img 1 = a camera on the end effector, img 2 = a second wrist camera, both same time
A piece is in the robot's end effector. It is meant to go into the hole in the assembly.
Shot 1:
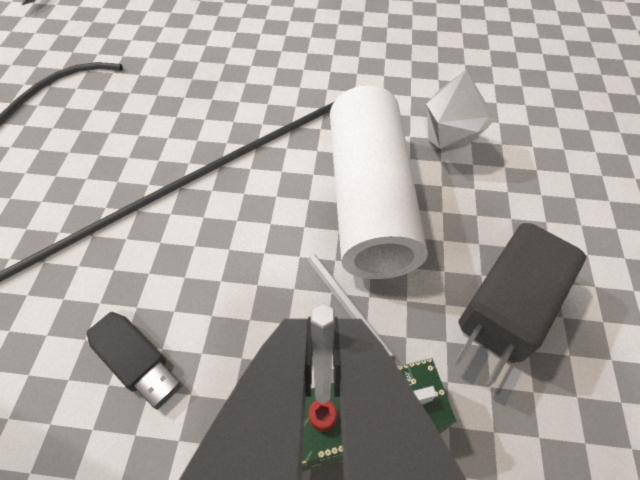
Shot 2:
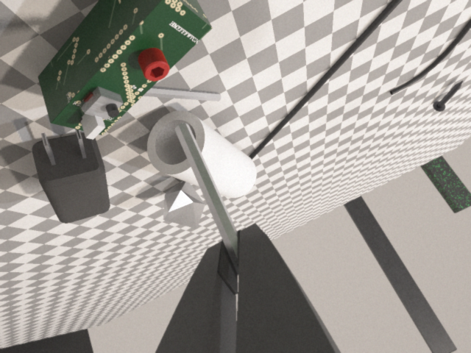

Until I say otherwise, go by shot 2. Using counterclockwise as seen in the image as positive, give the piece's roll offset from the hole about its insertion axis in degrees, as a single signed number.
-14
